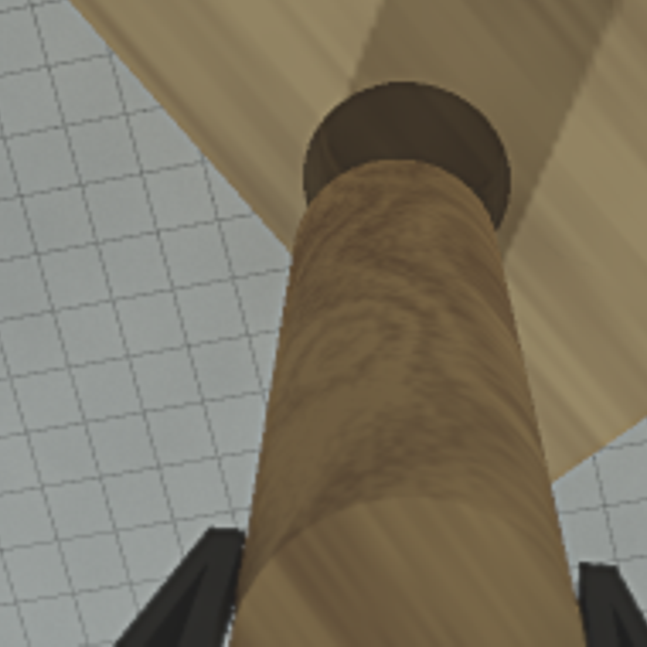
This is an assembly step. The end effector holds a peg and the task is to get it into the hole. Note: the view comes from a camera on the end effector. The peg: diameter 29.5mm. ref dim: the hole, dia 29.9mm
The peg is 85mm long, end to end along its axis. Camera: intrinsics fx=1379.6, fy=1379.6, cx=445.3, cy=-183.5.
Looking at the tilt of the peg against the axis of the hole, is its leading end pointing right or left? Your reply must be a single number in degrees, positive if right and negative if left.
-4
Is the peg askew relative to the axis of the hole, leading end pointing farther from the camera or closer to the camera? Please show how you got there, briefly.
If it were straight, the peg would be seen about 28° from end-on
It's seen about 22° from end-on
Its rear end leans 28 - 22 = 6° closer to the camera, so its leading end points farther from the camera
Final answer: farther
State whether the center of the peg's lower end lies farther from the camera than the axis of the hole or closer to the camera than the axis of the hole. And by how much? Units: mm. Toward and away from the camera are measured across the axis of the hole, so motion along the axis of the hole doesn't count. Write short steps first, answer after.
Leading end at (395, 260), hole at (406, 181)
Gap along the axis ≈ 2.1 mm
Pushed straight in, it lands at (396, 252)
Its miss has a component of 72.5 px farther from the camera
Scale that way ≈ 6.49 px/mm
Offset = 72.5 / 6.49 = 11.2 mm
Final answer: 11.2 mm farther
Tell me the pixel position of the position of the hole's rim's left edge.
(304, 163)
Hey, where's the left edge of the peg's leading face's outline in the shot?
(293, 245)
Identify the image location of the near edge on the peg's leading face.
(411, 160)
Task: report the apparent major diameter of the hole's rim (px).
208
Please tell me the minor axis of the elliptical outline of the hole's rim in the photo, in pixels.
194
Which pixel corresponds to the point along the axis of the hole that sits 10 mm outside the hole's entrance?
(401, 212)
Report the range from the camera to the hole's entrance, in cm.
20.4 cm
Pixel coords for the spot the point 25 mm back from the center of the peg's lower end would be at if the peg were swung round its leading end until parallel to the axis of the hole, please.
(379, 357)
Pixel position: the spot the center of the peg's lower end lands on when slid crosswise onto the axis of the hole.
(405, 187)
